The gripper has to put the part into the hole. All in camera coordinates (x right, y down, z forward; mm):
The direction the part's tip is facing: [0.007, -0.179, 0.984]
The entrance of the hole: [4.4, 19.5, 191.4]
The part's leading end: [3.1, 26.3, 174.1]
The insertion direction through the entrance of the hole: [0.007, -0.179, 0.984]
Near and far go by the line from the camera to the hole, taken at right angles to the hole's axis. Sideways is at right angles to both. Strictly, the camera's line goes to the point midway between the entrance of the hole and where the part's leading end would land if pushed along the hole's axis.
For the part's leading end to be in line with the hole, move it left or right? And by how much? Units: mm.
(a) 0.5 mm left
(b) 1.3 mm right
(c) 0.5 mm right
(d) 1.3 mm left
b
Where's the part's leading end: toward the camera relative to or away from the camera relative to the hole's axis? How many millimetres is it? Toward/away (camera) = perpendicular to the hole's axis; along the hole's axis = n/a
away, 3.6 mm
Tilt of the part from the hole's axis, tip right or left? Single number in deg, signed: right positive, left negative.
0
